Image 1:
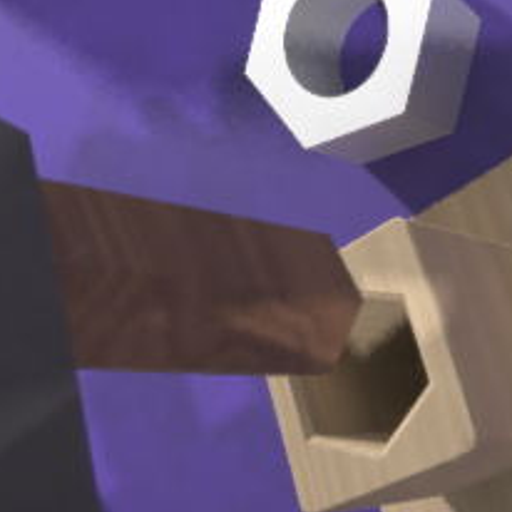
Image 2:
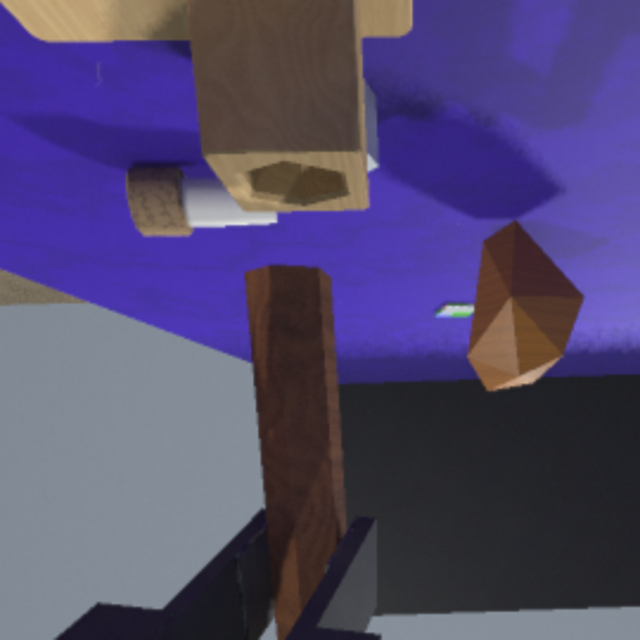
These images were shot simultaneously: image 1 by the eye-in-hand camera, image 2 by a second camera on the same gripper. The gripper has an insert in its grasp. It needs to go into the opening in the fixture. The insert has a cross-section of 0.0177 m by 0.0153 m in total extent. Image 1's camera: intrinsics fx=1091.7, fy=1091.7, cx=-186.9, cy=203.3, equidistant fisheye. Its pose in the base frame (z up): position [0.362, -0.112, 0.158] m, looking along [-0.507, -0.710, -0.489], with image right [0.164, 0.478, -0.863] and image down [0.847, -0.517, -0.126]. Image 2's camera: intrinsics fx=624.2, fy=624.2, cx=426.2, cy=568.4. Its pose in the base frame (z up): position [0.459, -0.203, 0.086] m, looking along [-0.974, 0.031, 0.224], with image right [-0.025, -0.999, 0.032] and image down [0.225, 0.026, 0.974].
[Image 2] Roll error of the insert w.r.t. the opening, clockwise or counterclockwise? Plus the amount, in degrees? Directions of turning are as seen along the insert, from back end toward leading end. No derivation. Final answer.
counterclockwise, 10°
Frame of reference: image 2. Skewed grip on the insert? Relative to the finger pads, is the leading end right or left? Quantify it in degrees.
left, 6°
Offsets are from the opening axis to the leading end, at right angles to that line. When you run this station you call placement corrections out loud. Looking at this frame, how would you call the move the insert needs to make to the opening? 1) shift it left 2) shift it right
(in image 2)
2
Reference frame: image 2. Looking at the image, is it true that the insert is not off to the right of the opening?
Yes
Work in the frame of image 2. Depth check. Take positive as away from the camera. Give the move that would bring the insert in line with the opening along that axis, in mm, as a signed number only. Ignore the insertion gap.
-6.5
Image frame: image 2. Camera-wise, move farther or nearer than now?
Nearer
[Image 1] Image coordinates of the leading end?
(298, 306)
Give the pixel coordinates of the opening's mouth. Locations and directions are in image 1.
(355, 370)
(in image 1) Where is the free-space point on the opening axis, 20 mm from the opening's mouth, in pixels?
(260, 367)
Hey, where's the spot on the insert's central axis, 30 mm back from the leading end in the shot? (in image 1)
(115, 286)
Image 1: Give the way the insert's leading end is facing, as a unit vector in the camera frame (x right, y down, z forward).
[0.86, 0.13, 0.49]
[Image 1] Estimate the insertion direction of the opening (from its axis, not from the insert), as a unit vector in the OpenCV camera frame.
[0.86, 0.13, 0.49]
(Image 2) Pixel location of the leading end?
(288, 274)
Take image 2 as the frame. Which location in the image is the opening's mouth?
(295, 185)
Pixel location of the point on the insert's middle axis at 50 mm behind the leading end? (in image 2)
(307, 518)
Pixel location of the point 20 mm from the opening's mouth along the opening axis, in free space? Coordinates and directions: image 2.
(303, 298)
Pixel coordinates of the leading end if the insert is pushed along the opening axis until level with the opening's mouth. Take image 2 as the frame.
(282, 197)
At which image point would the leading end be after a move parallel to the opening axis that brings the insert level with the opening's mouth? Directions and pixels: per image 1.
(362, 313)
